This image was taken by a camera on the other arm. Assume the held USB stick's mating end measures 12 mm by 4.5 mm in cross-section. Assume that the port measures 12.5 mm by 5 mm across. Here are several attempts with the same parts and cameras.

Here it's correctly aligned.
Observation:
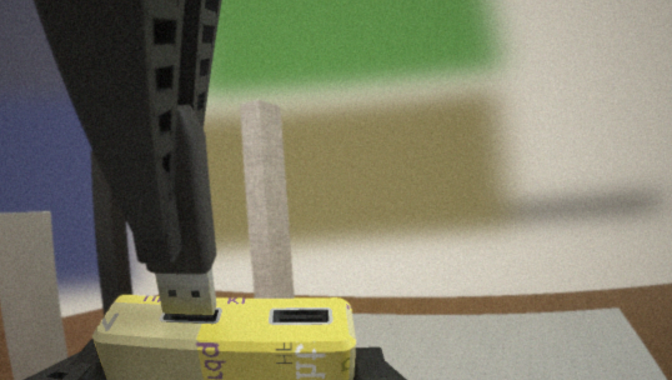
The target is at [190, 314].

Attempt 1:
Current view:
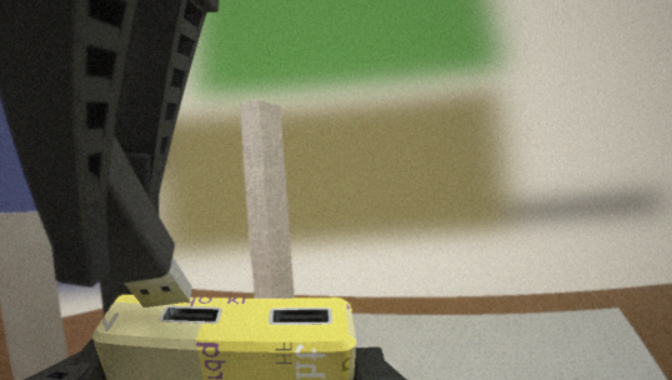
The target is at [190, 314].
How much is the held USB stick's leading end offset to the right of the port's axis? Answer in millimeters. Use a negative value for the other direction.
-4.5
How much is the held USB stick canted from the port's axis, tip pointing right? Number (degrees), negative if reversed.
17.9
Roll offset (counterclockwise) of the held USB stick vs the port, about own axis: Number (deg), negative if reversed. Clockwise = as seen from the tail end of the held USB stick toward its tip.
0.5
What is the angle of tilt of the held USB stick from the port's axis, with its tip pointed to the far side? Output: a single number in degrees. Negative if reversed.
15.9
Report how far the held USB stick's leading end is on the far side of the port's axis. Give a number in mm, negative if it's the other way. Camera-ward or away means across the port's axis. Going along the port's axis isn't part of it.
1.6

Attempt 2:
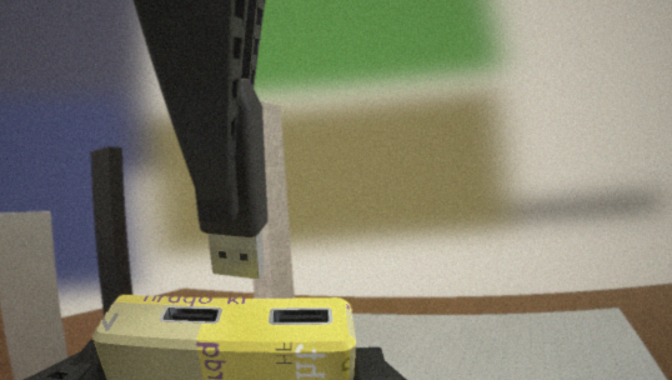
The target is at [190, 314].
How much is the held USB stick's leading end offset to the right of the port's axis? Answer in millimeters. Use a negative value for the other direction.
12.5
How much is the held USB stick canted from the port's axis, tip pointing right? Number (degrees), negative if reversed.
0.0
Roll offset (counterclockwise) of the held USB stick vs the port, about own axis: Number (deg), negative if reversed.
-12.5
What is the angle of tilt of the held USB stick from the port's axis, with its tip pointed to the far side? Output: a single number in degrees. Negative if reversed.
0.0
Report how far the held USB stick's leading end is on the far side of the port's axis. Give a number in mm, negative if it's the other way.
7.6

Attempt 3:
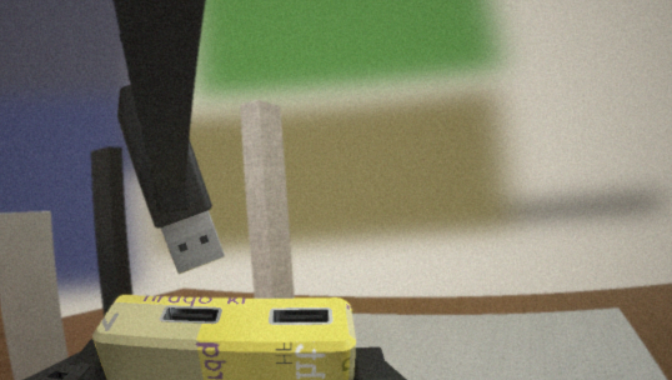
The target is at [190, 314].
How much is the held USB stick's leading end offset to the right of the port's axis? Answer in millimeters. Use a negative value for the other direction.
4.2
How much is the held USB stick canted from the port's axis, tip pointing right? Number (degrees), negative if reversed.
12.9
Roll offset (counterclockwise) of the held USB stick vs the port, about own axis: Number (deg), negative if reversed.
22.0
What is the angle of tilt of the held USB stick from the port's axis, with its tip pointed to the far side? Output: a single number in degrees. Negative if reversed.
-15.6
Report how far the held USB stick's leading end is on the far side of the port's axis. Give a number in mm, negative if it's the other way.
9.0

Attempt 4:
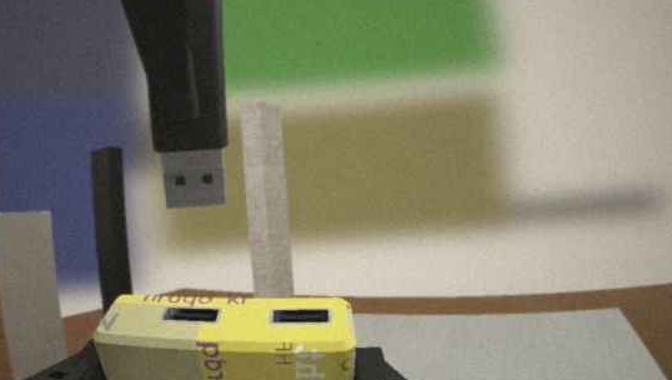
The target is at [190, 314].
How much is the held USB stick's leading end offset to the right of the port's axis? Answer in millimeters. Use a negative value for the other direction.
4.7
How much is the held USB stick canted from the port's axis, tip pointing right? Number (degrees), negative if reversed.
-0.4
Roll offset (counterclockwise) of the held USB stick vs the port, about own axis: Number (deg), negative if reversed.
10.9
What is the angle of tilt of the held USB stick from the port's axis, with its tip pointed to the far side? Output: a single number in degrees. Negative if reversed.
0.0
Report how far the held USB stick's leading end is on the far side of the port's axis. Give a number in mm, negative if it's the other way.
-1.4

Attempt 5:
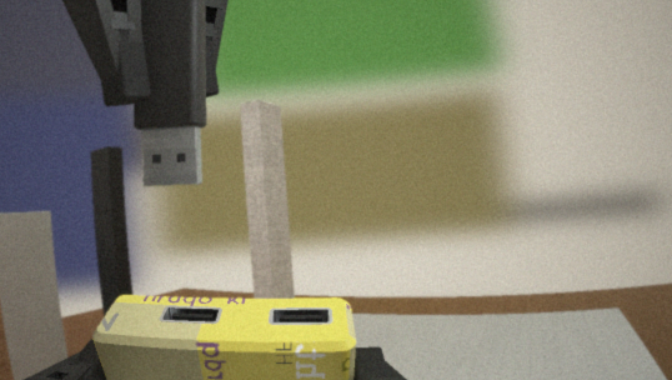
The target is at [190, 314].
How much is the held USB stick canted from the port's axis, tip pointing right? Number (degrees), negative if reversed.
-4.0
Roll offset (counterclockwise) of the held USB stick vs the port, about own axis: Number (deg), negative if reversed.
1.6
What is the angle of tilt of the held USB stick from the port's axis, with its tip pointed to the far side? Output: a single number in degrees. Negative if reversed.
-13.7
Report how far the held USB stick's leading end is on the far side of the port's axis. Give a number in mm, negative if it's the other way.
4.5

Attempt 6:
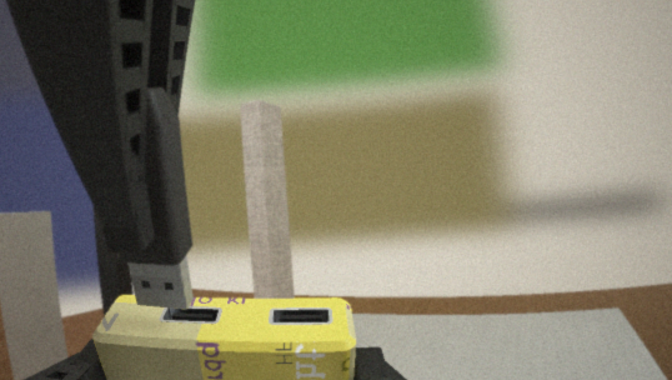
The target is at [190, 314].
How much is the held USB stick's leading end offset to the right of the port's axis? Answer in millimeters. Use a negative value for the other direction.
-5.2
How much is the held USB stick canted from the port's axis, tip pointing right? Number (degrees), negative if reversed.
0.0
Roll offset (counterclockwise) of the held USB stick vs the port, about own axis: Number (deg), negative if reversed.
-3.9
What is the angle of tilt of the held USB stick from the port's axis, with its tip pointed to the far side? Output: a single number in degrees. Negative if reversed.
0.0
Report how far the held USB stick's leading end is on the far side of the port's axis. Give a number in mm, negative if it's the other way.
-2.0

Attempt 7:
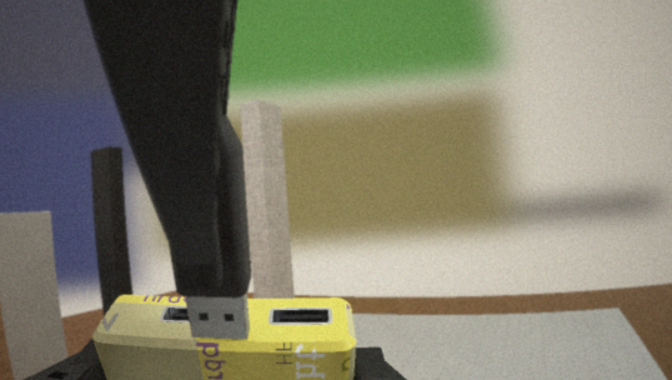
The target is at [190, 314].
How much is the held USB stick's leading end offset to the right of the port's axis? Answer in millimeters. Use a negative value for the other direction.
6.1
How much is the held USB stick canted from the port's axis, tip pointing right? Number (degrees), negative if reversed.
-0.2
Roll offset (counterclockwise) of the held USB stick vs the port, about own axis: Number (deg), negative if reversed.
-0.5
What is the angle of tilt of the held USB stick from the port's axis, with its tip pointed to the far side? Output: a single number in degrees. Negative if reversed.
-0.8
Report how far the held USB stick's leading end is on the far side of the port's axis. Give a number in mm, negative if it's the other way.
-8.8
